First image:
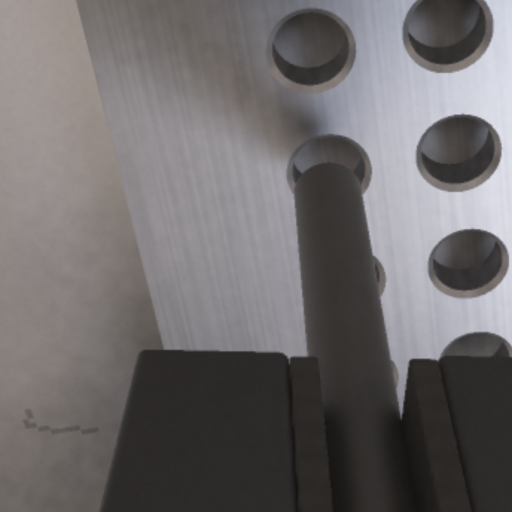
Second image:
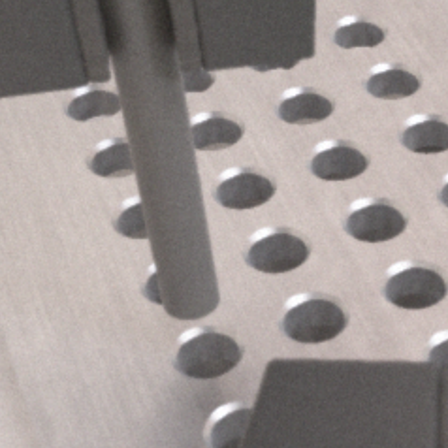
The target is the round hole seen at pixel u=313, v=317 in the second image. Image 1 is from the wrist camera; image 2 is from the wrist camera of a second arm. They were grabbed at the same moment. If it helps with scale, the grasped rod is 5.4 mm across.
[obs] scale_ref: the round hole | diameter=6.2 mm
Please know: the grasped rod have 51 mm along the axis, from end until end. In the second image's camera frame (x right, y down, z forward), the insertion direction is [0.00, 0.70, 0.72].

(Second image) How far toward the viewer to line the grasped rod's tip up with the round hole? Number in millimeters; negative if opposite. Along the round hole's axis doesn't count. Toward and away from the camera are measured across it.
-0.9
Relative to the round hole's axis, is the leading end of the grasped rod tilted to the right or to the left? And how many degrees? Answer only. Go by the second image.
left, 1°
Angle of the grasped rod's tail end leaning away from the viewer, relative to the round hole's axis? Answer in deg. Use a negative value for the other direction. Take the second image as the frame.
-1
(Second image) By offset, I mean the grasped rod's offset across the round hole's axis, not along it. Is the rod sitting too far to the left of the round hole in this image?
Yes
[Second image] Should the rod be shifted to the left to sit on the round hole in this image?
No
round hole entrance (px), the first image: [458, 153]
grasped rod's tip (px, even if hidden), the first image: [327, 188]
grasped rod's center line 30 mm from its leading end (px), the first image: [357, 422]
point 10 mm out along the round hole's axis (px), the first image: [475, 211]
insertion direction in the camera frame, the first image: [-0.01, -0.55, 0.83]
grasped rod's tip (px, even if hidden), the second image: [192, 305]
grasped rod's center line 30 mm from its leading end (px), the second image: [142, 44]
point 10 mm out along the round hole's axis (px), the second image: [303, 243]
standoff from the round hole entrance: 5.2 mm
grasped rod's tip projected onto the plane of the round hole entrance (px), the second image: [200, 343]
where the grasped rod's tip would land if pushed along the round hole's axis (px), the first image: [324, 159]
